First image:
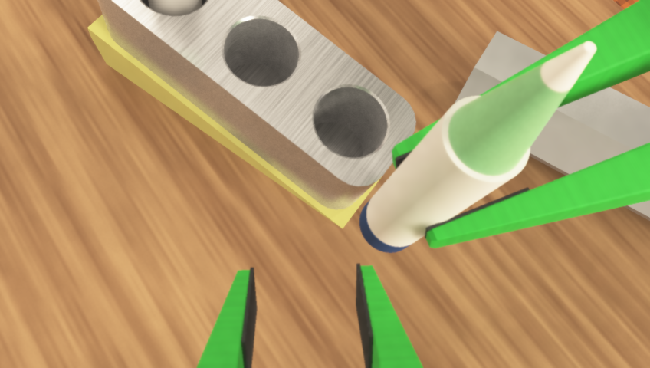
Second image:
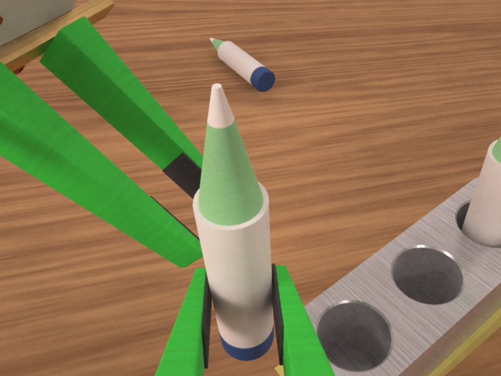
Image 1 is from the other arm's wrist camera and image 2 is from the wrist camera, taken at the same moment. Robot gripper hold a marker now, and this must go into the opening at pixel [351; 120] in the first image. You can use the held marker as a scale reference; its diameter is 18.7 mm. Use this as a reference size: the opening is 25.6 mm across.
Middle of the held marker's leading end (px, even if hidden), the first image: (387, 224)
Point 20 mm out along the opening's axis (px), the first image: (367, 96)
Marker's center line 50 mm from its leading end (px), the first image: (447, 171)
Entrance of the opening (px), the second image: (353, 334)
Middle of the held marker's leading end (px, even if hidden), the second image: (247, 336)
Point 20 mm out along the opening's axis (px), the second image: (356, 304)
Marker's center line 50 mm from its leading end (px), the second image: (236, 250)
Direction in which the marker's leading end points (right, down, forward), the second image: [0.05, 0.70, 0.71]
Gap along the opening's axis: 2.0 mm
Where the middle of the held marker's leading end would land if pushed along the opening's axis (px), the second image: (248, 339)
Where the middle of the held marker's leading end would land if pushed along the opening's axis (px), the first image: (385, 225)
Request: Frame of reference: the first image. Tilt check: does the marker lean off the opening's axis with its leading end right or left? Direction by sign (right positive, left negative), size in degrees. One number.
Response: +1
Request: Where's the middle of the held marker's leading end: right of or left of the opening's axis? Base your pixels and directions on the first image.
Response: Right
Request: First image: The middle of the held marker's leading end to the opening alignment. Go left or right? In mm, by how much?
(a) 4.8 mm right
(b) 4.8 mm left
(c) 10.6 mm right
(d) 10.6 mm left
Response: d
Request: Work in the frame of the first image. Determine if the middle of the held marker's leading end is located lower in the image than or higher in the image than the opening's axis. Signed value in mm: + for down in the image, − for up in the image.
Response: +35.7
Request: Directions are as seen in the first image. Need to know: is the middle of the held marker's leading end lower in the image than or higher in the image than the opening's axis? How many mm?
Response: Lower, 35.7 mm
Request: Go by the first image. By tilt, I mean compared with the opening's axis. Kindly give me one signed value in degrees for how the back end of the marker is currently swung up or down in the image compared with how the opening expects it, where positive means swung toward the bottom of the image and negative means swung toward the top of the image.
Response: -3°
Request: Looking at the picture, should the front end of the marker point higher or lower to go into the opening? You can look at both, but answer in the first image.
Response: higher
